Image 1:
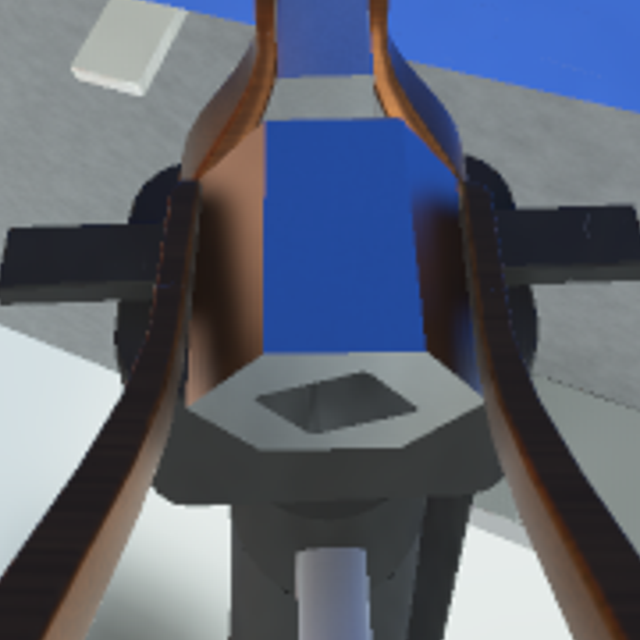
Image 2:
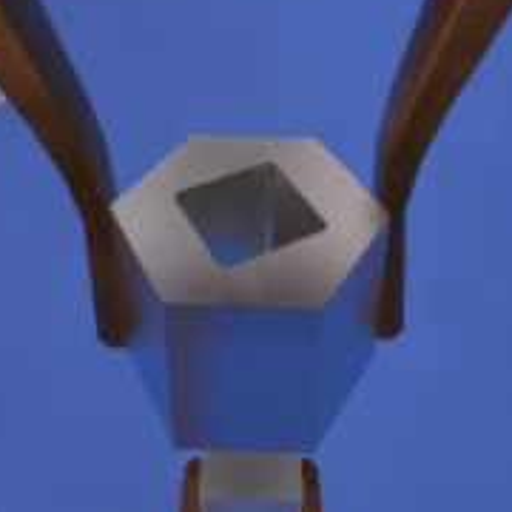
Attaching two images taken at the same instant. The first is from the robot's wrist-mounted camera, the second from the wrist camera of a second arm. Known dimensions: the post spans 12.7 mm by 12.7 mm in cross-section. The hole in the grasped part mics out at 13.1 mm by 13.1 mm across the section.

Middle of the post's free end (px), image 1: (325, 101)
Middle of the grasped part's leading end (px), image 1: (328, 176)
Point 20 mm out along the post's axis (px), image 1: (332, 263)
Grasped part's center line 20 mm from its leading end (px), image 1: (336, 365)
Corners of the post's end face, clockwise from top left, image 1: (276, 78), (374, 74), (372, 123), (279, 126)
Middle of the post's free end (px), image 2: (250, 450)
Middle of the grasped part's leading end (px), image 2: (249, 353)
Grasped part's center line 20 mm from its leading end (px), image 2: (248, 233)
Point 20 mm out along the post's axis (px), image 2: (250, 349)
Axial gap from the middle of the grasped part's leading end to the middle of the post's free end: 12 mm
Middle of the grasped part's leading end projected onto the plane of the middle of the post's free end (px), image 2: (249, 412)
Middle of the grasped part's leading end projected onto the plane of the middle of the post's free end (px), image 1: (324, 80)
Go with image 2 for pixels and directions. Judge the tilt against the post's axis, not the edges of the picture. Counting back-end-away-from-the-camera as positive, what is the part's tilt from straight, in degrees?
2 degrees
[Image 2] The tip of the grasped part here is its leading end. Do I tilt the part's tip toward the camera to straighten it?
No.
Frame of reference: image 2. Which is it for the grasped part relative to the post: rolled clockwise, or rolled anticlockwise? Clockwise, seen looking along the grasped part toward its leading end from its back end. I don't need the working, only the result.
Anticlockwise
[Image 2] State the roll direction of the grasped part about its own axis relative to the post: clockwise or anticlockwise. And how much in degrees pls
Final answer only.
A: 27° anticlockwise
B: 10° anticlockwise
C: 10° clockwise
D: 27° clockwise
A
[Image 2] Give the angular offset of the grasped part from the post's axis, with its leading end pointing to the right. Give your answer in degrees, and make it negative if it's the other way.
0
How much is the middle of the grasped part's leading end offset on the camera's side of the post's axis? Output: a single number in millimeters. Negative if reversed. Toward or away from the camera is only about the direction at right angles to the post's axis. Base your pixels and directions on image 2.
-5
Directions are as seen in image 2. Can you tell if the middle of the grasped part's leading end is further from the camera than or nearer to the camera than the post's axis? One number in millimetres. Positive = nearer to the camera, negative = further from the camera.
-5
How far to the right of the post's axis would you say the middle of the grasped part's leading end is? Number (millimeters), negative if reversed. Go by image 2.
0
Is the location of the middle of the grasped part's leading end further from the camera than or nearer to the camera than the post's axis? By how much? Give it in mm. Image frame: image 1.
Nearer, 5 mm
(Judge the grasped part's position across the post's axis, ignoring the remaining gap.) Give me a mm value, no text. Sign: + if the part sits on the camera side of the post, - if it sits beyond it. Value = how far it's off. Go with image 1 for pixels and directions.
5
